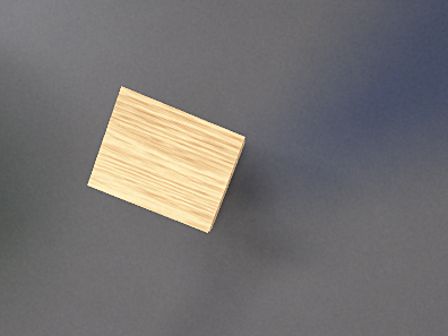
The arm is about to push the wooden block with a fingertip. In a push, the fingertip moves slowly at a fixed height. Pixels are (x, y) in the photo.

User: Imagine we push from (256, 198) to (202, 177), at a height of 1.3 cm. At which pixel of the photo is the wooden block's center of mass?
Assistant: (170, 162)

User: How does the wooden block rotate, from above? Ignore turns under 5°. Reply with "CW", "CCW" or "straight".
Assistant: straight
